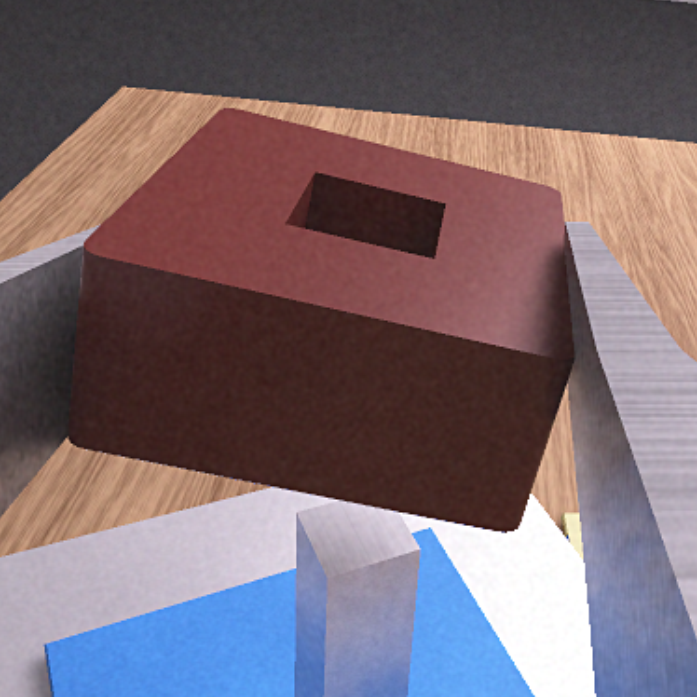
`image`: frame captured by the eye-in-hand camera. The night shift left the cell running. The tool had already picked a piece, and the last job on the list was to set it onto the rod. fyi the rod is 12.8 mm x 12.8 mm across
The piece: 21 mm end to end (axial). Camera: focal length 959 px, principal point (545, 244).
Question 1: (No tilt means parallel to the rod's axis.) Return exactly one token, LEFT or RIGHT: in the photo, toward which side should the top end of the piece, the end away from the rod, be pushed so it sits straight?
LEFT

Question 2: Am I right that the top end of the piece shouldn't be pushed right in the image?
Yes

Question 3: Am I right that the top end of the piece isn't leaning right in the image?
No

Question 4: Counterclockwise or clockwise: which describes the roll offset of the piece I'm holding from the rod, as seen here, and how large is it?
Clockwise, 30°.

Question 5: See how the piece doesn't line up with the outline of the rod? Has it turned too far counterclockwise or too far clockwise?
clockwise

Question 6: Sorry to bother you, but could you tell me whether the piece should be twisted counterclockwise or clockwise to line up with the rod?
Counterclockwise

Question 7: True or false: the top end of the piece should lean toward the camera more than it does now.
True

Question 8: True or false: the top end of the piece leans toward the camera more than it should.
False

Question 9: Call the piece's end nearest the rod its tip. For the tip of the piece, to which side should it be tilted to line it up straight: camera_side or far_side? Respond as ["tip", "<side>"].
["tip", "far_side"]

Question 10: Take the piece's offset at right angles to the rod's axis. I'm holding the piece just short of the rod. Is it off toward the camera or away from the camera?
It's off toward the camera.

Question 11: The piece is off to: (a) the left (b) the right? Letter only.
a

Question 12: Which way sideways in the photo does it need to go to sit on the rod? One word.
right
